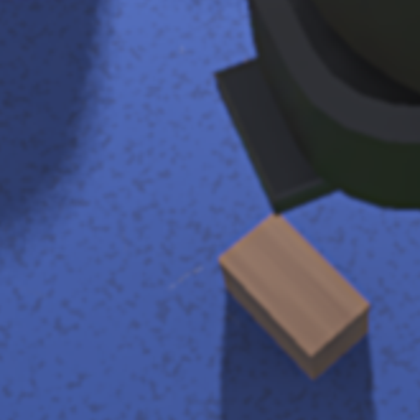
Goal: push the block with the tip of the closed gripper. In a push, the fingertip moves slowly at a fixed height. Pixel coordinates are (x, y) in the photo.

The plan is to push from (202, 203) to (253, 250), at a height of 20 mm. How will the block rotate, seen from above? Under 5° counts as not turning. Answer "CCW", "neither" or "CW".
neither
